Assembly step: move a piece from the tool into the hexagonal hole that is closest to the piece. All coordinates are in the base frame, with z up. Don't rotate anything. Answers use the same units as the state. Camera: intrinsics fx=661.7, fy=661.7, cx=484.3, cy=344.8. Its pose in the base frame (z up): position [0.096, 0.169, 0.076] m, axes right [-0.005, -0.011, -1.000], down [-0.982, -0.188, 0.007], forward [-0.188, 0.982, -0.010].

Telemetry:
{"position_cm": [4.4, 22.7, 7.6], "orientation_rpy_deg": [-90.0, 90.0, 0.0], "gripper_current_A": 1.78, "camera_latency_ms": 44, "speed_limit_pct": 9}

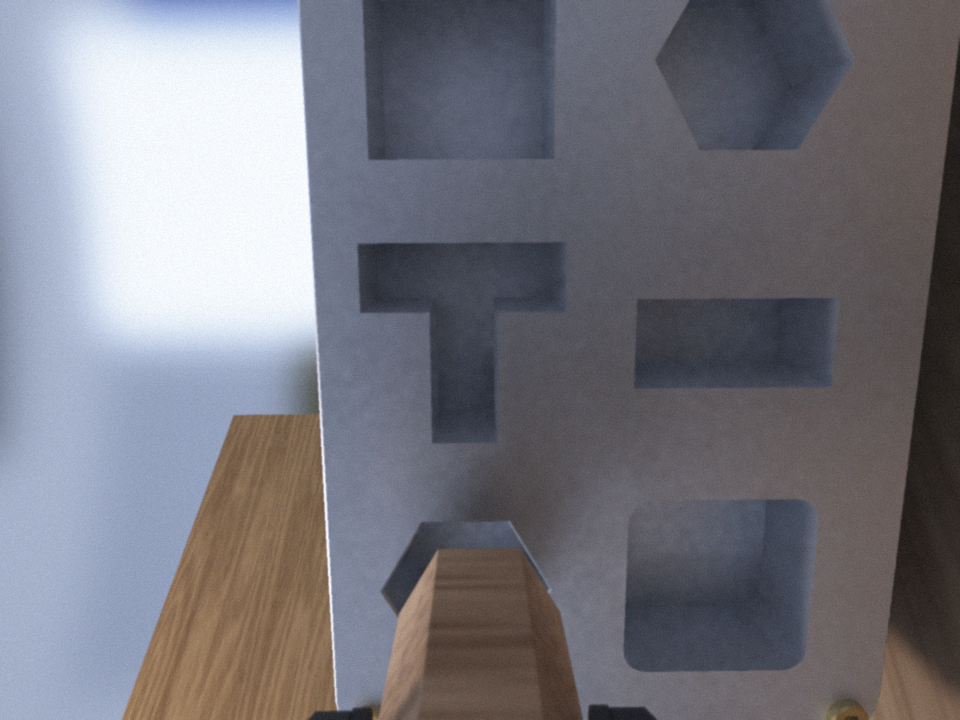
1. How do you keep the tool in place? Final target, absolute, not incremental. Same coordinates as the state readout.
[4.4, 22.7, 7.6]
